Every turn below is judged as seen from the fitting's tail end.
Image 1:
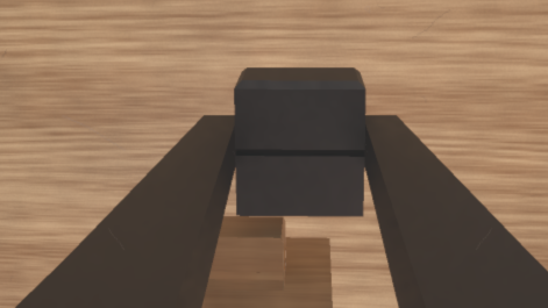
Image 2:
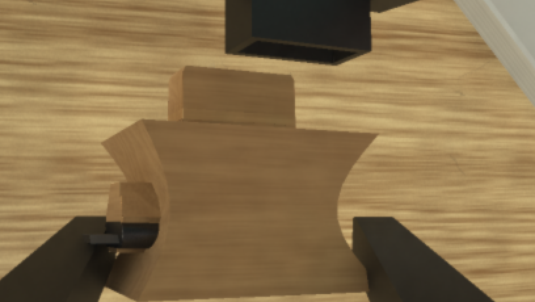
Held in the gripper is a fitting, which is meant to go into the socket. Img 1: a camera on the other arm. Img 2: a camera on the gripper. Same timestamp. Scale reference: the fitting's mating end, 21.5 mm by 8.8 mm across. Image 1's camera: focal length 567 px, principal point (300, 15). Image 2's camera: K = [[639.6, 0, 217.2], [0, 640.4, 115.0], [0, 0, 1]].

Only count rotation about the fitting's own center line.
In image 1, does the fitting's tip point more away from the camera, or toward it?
Toward
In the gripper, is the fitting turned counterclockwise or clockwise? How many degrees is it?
Clockwise, 22.5 degrees
